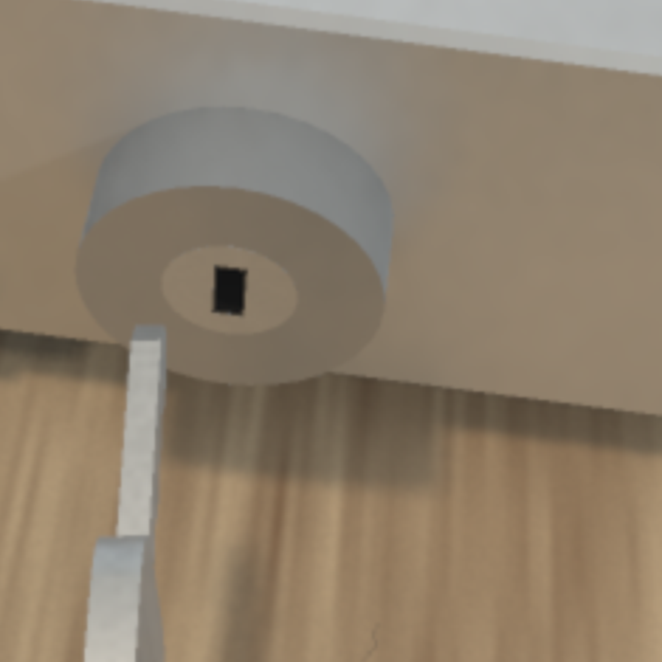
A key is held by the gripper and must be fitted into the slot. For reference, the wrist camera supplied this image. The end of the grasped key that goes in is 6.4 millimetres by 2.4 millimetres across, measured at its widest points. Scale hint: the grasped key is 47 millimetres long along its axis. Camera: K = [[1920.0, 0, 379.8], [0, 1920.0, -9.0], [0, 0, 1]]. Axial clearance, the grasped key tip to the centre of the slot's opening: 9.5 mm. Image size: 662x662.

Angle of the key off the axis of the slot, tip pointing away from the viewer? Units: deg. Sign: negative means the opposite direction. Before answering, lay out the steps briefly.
If it were straight, the key would be seen about 54° from end-on
It's seen about 56° from end-on
Its rear end leans 56 - 54 = 2° away from the viewer, so its tip points toward the viewer
Final answer: -2
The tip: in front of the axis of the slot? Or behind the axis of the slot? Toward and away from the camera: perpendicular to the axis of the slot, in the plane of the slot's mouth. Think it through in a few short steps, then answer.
Tip at (150, 331), slot at (229, 290)
Gap along the axis ≈ 9.5 mm
Pushed straight in, it lands at (169, 244)
Its miss has a component of 34.0 px toward the viewer
Scale that way ≈ 7.06 px/mm
Offset = 34.0 / 7.06 = 4.8 mm
Final answer: in front
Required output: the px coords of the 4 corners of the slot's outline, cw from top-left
(214, 264), (247, 268), (243, 316), (211, 312)
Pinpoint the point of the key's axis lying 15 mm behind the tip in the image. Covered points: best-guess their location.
(140, 491)
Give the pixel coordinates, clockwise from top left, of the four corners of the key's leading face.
(135, 325), (164, 324), (166, 337), (137, 337)
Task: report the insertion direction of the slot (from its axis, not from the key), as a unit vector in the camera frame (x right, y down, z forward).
[0.09, -0.67, 0.74]
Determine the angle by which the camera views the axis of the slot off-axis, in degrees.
52
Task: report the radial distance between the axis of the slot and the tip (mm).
7.7
